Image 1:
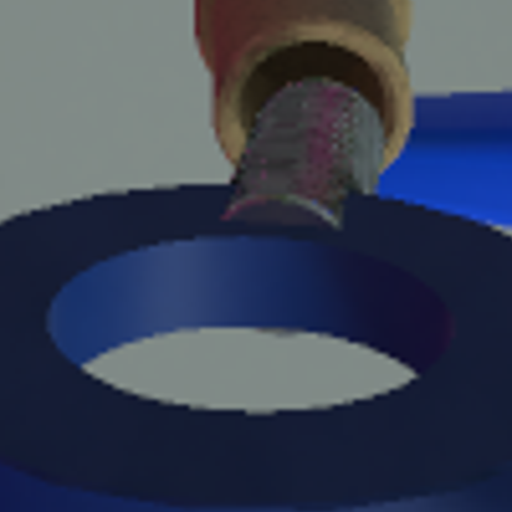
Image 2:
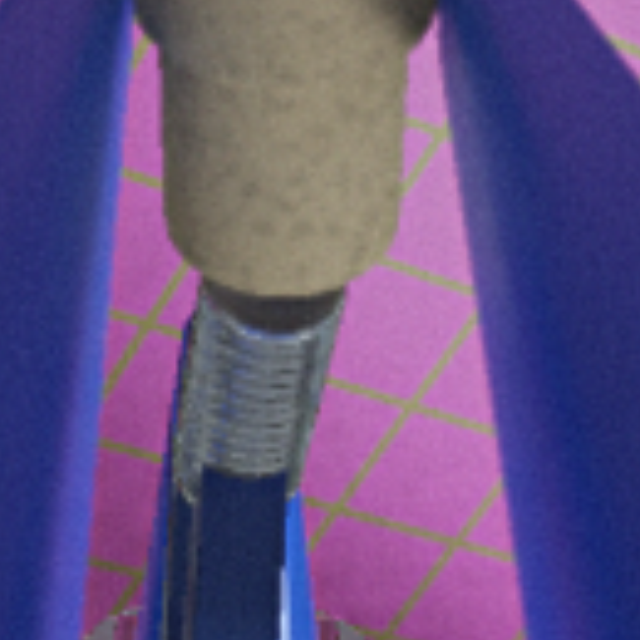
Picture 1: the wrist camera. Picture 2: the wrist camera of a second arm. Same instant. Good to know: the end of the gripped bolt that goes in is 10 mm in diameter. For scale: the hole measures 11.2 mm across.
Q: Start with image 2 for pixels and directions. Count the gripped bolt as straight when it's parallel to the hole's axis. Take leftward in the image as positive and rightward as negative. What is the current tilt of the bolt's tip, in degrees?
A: -7°
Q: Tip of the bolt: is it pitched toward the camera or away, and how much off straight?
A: Toward, 9°
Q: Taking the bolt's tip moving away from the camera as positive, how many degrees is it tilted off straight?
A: -9°
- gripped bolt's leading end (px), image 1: (318, 140)
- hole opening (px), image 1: (312, 113)
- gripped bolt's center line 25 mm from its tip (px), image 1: (275, 279)
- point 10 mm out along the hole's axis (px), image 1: (319, 175)
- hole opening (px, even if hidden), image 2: (281, 214)
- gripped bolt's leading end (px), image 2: (275, 276)
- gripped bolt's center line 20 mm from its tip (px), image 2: (241, 440)
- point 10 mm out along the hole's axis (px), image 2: (279, 325)
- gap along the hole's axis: 5.3 mm
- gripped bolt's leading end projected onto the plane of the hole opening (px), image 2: (275, 216)
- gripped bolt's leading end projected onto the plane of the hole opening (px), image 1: (315, 109)
